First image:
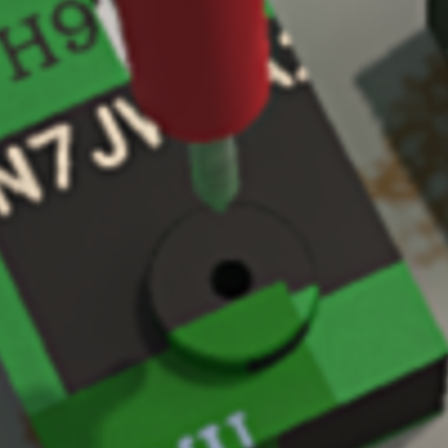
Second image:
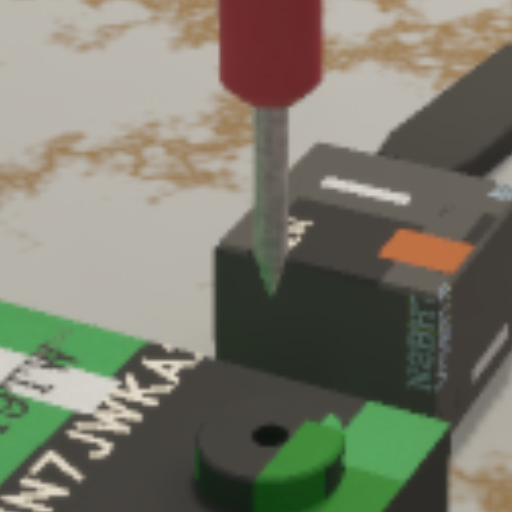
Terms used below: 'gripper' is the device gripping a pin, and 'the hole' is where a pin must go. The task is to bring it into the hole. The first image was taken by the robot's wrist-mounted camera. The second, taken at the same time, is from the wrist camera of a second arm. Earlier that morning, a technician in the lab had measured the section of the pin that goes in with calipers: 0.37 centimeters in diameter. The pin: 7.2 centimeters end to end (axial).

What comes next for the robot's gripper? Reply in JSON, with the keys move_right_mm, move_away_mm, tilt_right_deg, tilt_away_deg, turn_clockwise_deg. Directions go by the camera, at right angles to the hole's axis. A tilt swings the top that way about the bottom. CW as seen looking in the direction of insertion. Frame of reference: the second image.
{"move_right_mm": -0.1, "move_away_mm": 0.1, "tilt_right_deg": 0, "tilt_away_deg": 0, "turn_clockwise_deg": 0}
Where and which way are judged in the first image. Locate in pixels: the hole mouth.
(231, 279)
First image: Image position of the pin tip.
(220, 208)
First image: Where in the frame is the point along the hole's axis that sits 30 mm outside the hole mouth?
(211, 149)
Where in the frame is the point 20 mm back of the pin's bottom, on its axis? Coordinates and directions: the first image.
(205, 110)
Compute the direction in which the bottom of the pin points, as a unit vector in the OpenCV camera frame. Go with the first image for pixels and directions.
[0.00, 0.24, 0.97]
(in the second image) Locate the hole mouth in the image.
(270, 435)
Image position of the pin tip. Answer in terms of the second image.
(271, 294)
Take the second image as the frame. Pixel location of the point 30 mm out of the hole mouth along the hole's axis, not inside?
(269, 192)
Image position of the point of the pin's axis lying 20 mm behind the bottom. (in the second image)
(271, 125)
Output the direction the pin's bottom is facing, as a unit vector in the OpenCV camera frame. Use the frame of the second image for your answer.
[-0.06, 0.91, 0.40]
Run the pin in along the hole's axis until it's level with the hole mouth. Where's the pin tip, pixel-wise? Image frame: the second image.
(271, 436)
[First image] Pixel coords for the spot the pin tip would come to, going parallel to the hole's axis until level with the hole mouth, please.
(231, 281)
